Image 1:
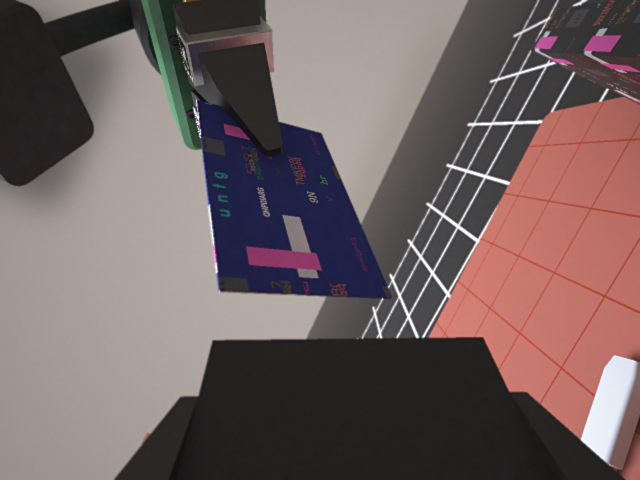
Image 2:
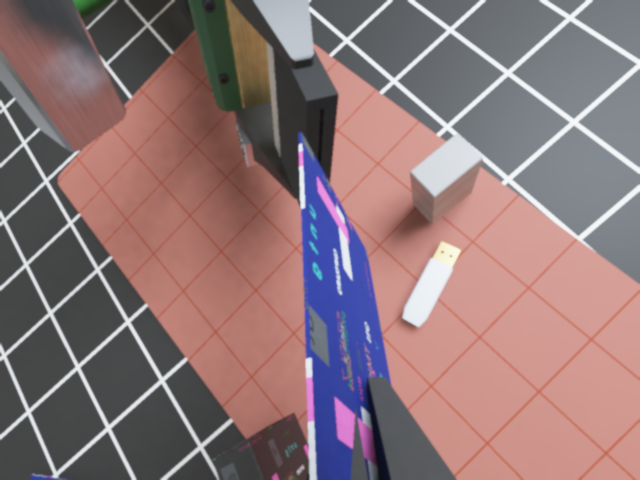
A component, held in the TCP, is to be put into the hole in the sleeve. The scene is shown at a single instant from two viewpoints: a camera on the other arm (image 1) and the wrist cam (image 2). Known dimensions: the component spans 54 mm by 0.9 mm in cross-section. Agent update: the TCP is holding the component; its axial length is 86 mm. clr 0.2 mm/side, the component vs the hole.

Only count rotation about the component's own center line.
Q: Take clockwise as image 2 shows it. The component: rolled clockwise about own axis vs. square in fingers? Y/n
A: no

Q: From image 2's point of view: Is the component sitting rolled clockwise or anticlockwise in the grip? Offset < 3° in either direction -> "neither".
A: anticlockwise
